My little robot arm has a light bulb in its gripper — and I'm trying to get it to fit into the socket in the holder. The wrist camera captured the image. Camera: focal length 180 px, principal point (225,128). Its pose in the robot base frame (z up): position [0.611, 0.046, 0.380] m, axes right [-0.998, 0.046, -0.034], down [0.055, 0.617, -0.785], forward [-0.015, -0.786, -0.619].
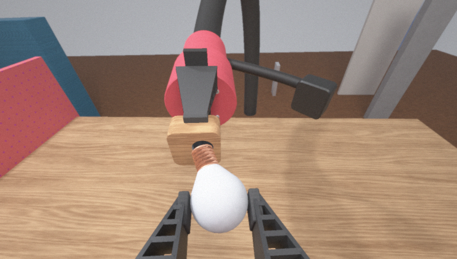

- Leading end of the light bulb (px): (201,150)
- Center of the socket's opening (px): (202,147)
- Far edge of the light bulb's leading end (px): (201,154)
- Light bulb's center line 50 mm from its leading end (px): (225,217)
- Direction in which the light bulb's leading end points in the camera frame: [-0.36, -0.78, 0.51]
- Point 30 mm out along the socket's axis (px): (201,181)
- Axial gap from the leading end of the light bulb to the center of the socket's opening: 7.1 mm
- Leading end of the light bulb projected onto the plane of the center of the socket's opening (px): (202,142)
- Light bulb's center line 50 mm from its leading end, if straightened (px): (198,219)
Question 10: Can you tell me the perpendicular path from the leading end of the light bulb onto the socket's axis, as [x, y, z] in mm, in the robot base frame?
[0.4, -0.8, -5.9]
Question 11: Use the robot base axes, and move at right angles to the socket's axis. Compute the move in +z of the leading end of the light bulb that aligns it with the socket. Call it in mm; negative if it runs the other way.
-5.9
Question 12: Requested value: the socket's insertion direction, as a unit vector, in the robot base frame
[0.00, -0.99, 0.13]
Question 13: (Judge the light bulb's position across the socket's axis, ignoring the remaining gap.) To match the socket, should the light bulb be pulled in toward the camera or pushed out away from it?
Pushed out
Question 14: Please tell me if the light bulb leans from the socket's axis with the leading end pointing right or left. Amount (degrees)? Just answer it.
Left, 20 deg
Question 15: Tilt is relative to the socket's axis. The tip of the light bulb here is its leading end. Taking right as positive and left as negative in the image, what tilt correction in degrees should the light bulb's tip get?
20°
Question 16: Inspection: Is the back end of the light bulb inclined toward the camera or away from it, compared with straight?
The back end is inclined 9° away from the camera.
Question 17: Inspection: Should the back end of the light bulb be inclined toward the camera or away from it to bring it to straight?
The back end should be inclined 9° toward the camera.
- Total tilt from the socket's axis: 21 deg
